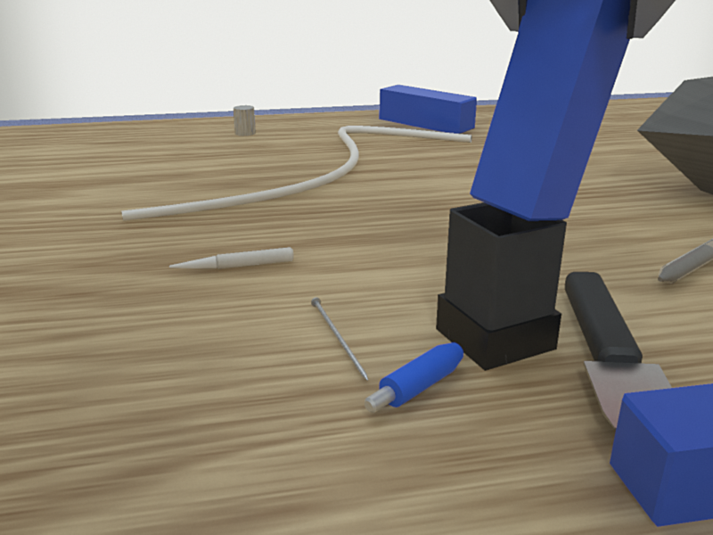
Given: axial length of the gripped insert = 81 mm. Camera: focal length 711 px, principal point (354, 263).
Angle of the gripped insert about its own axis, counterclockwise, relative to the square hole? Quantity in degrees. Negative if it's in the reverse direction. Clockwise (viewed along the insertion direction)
17.3

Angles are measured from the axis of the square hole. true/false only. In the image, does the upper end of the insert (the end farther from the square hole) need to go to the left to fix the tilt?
true

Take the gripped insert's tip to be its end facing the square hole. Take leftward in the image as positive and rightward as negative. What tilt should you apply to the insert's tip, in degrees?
-11.6°

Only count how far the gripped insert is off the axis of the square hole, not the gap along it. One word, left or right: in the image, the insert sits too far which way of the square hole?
right

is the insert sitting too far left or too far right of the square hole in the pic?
too far right

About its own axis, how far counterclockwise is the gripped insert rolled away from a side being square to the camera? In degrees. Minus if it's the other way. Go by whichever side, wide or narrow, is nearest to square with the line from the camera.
-29.7

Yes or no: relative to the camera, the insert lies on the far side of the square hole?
No

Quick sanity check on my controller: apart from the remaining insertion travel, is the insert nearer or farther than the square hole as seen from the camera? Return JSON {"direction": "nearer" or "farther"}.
{"direction": "nearer"}

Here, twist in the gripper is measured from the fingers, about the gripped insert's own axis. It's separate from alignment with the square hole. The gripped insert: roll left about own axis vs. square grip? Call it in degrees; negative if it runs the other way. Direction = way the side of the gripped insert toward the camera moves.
21.3

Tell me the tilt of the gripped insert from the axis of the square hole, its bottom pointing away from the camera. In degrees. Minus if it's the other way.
-10.1
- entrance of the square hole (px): (507, 216)
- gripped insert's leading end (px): (518, 208)
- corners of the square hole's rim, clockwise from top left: (455, 209), (513, 198), (561, 222), (499, 235)
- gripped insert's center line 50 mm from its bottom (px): (563, 67)
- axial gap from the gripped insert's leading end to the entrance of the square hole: 0.0054 m
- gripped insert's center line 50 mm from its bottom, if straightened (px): (533, 65)
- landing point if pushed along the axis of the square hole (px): (516, 223)
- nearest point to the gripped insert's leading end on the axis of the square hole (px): (508, 202)
